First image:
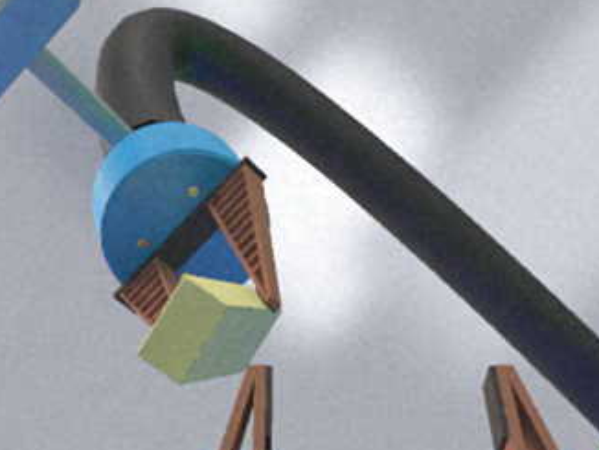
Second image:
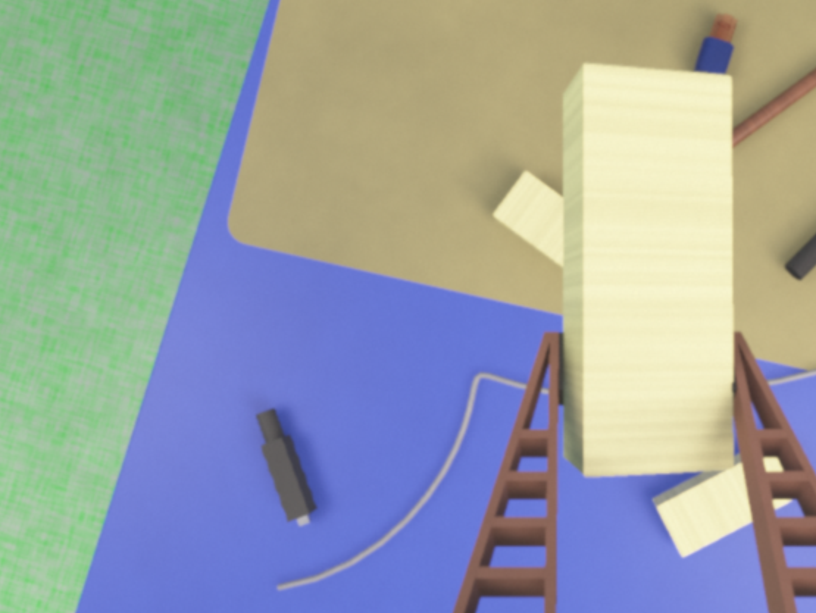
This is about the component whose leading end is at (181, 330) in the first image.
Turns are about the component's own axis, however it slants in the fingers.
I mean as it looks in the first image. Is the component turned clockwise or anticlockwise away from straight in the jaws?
Anticlockwise

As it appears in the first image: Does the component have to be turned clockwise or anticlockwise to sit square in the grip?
Clockwise
